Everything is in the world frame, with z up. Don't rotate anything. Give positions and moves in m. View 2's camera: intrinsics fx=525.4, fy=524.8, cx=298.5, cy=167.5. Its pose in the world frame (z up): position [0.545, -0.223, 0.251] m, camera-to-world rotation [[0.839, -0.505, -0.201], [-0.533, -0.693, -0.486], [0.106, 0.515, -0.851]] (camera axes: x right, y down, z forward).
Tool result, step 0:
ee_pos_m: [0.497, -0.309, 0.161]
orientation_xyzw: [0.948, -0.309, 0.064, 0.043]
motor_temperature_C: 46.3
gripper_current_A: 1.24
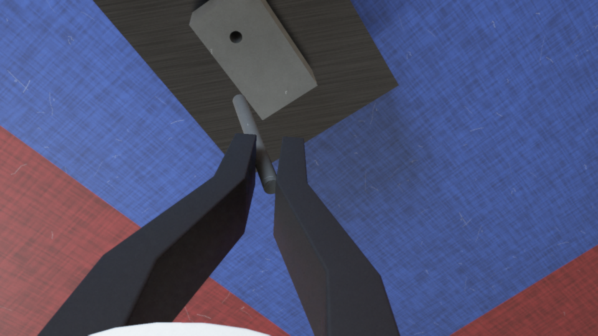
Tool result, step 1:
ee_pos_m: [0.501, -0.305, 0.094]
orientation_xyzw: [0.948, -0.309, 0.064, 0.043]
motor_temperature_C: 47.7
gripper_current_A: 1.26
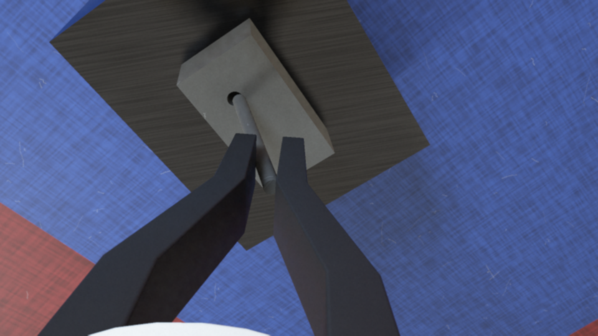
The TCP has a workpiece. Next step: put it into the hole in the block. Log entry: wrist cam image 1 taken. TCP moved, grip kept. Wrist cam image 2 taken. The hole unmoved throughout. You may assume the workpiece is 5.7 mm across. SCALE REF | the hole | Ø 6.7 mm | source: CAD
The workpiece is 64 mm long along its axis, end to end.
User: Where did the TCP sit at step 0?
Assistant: [0.497, -0.309, 0.161]
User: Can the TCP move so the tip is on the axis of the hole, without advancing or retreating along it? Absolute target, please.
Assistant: [0.499, -0.304, 0.094]
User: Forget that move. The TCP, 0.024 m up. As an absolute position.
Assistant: [0.501, -0.305, 0.118]
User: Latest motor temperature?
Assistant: 47.7 C
